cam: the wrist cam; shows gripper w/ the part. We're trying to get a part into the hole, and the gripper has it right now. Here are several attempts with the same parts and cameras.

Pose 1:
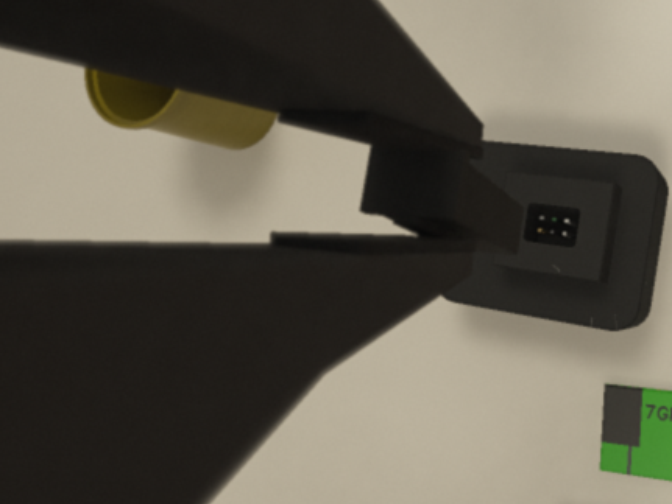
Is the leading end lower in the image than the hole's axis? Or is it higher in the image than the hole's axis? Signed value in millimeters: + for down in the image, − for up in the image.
4

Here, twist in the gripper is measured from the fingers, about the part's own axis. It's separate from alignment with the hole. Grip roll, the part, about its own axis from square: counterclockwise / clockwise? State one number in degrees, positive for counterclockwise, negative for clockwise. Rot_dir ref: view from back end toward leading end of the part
0

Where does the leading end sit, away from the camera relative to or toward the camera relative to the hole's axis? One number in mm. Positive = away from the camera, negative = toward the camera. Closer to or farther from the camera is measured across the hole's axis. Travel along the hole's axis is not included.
-4

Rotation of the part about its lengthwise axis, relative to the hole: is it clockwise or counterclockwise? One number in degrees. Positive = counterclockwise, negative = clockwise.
3
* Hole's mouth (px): [551, 224]
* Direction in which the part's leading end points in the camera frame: [0.33, 0.16, 0.93]
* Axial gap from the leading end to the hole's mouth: 48 mm

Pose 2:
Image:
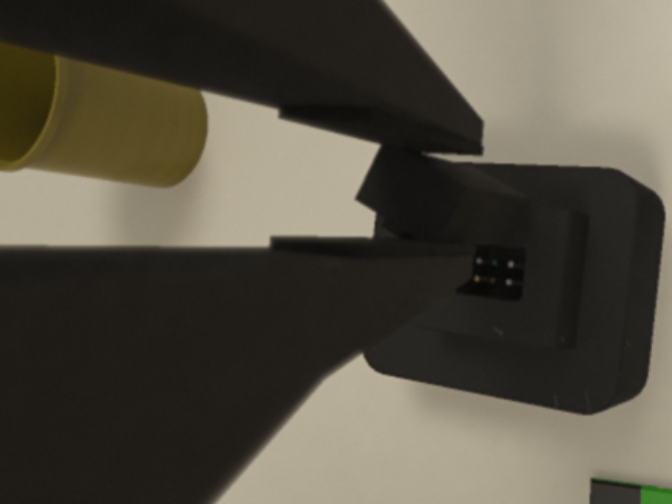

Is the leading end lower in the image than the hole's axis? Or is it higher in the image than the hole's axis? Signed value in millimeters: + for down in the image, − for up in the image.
-11

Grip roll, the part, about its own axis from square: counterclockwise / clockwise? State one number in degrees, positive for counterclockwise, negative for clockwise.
-24

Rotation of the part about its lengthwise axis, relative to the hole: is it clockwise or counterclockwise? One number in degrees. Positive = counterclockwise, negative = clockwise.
-24
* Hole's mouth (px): [489, 271]
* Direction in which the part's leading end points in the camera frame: [0.36, -0.02, 0.93]
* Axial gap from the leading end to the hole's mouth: 1 mm

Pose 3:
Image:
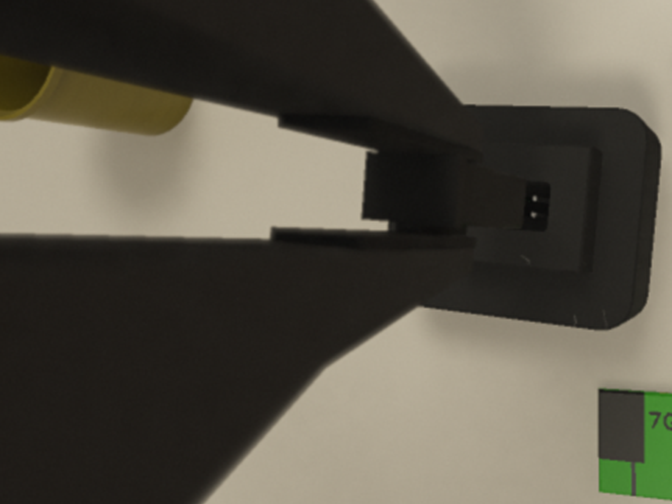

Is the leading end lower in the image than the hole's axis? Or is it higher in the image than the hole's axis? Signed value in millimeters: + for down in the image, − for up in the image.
0

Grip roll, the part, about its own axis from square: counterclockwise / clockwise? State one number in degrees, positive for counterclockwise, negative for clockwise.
0

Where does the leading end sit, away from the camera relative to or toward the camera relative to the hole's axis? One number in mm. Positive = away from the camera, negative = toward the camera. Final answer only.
0

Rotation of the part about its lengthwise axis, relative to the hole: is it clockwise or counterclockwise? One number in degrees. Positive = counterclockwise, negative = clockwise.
0
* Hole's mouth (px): [516, 205]
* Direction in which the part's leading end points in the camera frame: [0.36, -0.02, 0.93]
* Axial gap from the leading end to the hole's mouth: 13 mm

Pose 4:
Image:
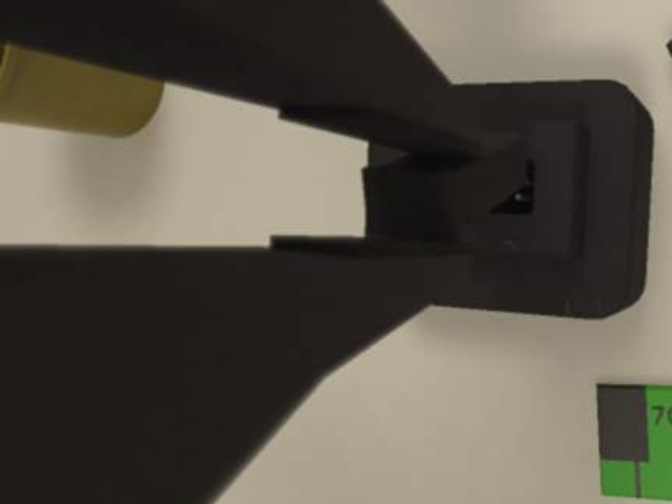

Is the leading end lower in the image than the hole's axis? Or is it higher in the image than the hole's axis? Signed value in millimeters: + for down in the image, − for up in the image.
-4

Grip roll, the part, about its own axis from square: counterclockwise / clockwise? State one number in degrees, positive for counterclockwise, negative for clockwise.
0

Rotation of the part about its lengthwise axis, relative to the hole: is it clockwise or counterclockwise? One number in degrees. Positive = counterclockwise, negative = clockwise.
-2
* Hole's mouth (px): [498, 186]
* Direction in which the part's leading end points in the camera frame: [0.37, -0.33, 0.87]
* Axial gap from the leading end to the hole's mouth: 4 mm

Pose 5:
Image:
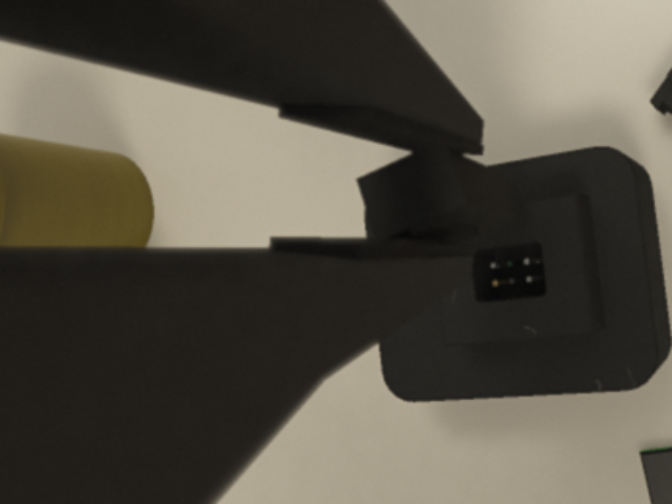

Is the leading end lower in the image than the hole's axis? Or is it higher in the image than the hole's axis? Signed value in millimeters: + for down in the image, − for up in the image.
-10

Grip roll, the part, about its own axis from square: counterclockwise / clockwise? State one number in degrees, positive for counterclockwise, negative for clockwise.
26

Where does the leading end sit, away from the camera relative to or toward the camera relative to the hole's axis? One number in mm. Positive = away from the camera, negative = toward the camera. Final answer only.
3

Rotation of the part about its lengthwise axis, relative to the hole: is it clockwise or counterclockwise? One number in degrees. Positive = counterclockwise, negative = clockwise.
13
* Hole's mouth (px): [507, 272]
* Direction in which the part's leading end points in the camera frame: [0.35, 0.03, 0.94]
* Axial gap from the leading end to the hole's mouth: 0 mm

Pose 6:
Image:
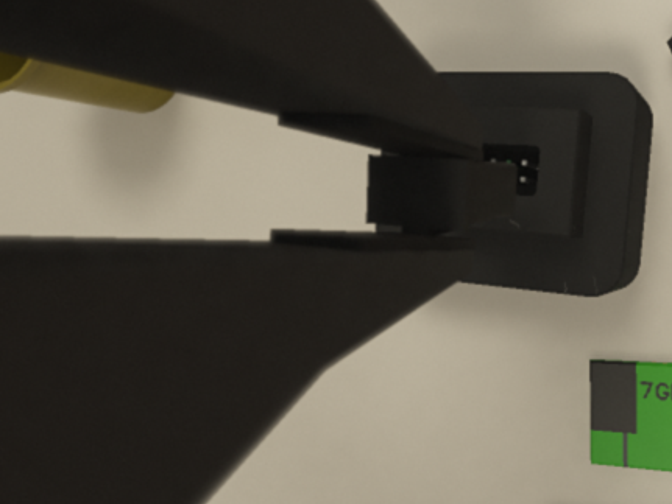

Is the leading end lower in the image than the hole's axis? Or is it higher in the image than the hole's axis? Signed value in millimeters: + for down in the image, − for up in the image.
4

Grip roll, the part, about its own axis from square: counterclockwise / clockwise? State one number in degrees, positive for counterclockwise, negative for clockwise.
0

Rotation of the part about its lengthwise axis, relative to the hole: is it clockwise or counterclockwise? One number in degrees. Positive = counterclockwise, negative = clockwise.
0
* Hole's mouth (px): [505, 169]
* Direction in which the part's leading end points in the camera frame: [0.28, -0.12, 0.95]
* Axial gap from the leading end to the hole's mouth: 12 mm
